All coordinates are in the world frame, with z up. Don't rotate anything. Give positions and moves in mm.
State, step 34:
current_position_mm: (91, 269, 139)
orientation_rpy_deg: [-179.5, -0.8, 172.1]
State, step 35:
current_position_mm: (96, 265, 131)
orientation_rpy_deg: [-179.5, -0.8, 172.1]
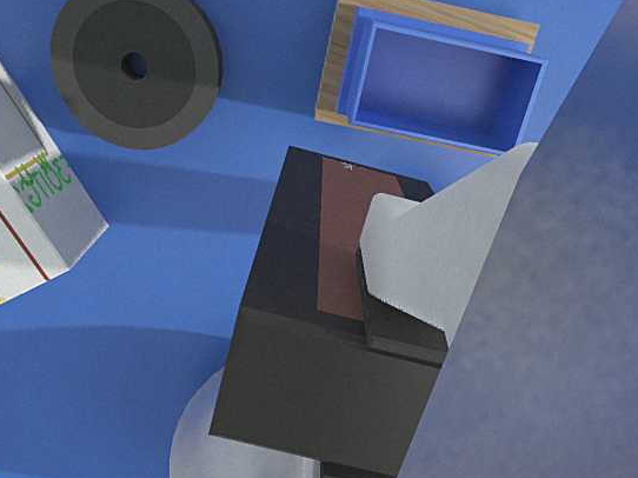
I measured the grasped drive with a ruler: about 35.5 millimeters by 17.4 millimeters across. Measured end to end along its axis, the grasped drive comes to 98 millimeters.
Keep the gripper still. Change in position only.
(0, 0, 0)
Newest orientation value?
[-179.5, -0.8, 172.1]
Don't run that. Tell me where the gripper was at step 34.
(91, 269, 139)
